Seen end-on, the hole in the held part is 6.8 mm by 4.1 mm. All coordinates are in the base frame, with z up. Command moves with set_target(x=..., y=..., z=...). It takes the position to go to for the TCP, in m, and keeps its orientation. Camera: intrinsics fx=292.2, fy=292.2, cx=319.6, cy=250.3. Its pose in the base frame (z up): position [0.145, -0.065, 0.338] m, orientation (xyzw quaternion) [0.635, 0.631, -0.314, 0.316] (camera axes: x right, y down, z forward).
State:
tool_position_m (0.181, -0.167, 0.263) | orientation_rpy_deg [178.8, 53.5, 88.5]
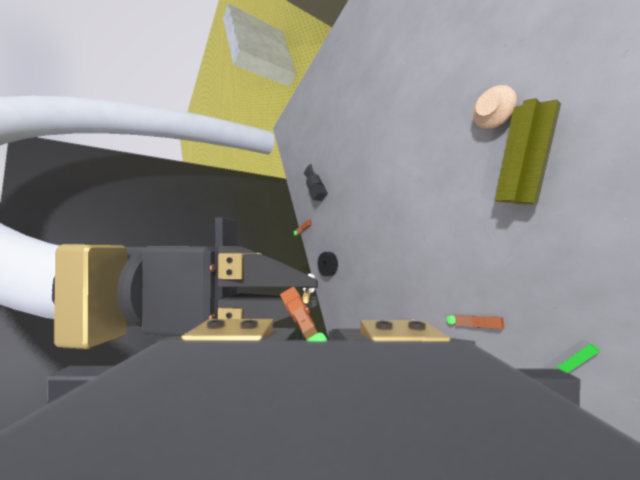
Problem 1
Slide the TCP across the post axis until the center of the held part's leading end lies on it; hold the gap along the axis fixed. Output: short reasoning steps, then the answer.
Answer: Now at (0.181, -0.167, 0.263)
Move by (0.002, 0.004, -0.006)
x: 0.181 + 0.002 = 0.183
y: -0.167 + 0.004 = -0.163
z: 0.263 - 0.006 = 0.257
=> set_target(x=0.183, y=-0.163, z=0.257)
